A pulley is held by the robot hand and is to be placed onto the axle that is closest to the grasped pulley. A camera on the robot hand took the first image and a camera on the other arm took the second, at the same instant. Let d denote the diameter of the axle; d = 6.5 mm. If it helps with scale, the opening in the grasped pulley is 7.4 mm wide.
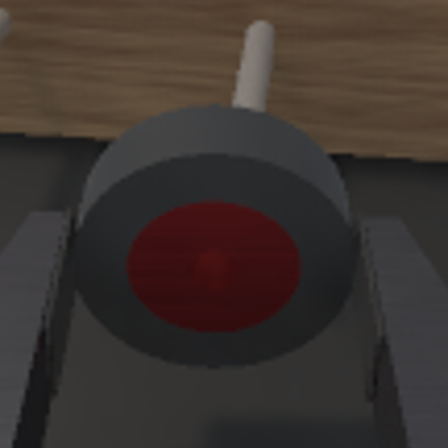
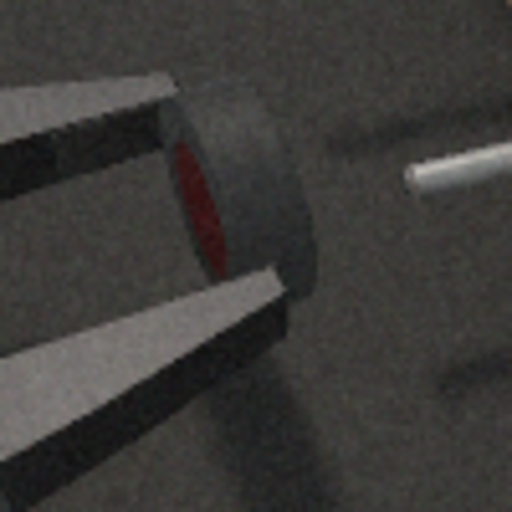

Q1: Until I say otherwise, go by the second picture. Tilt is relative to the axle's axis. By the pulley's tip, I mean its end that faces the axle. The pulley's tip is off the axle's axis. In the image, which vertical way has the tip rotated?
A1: Up
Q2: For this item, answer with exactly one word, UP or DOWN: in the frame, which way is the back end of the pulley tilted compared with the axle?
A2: DOWN
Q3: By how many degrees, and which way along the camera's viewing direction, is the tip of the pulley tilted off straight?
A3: 3° away from the camera
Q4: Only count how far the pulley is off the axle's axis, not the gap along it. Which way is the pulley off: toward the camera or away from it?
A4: Toward the camera, 4.3 mm.
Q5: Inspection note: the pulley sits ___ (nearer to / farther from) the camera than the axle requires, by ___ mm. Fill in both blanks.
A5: Nearer to, 4.3 mm
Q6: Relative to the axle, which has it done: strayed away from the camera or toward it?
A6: toward
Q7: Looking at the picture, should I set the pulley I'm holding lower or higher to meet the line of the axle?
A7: lower
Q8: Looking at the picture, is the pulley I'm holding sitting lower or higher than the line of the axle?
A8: higher
